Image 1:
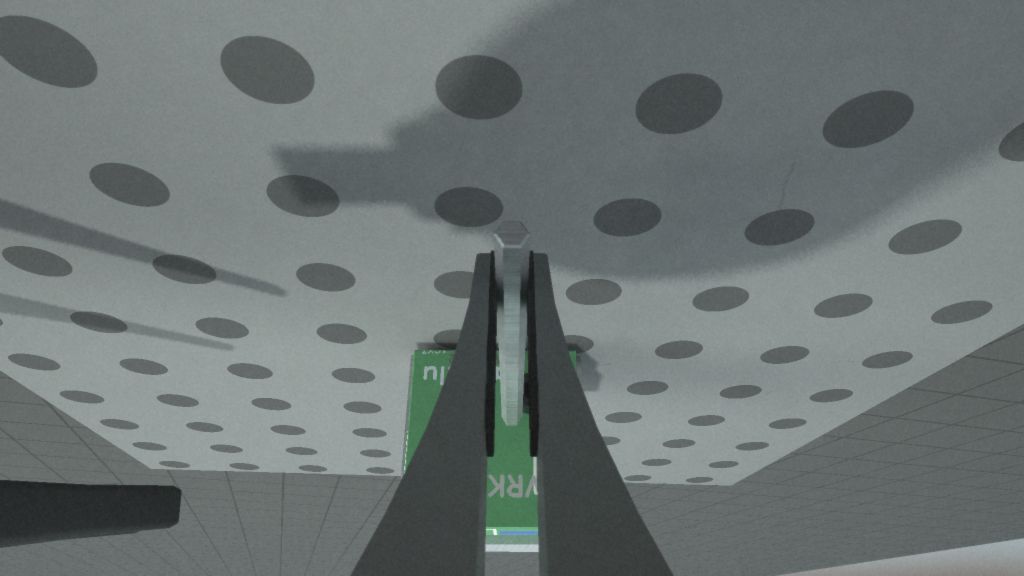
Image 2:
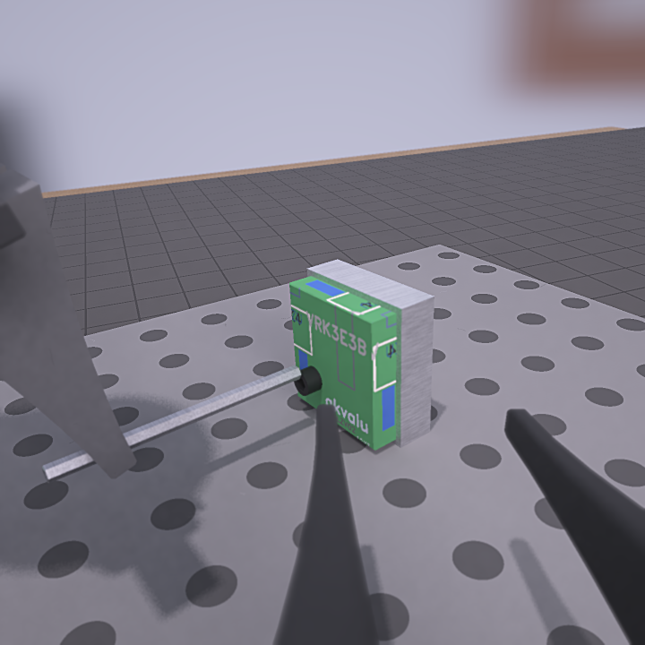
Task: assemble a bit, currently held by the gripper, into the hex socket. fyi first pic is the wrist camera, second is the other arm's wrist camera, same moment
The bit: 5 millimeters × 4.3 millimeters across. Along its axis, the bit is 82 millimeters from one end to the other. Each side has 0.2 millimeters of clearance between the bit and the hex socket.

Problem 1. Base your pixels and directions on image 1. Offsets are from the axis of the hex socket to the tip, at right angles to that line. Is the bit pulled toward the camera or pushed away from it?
pulled

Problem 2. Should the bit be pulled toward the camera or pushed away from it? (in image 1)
pushed

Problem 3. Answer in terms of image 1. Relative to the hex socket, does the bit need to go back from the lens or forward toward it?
Back from the lens, 9 mm.

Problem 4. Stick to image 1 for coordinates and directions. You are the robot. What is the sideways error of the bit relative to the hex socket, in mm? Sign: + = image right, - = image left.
-5 mm
